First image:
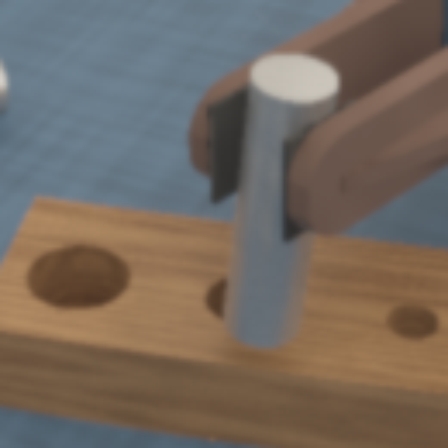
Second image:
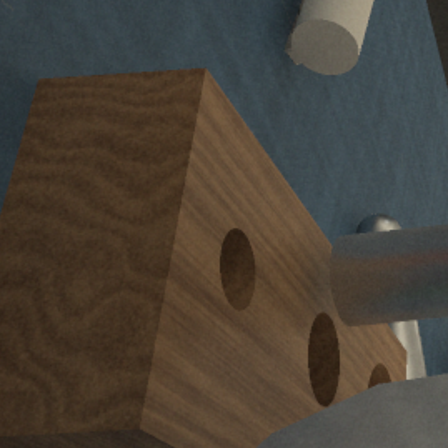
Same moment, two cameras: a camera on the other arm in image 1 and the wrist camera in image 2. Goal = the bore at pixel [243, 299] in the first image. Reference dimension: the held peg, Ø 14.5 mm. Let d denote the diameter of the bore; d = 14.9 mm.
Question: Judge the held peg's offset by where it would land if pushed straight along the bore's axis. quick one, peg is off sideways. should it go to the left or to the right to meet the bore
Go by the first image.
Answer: to the left

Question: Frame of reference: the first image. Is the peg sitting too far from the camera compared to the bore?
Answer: No

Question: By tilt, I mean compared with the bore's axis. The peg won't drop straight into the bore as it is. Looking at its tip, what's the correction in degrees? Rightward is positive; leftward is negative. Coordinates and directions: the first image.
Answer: +4°

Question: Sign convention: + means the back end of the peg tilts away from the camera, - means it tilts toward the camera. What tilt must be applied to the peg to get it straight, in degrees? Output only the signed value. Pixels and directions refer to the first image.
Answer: +2
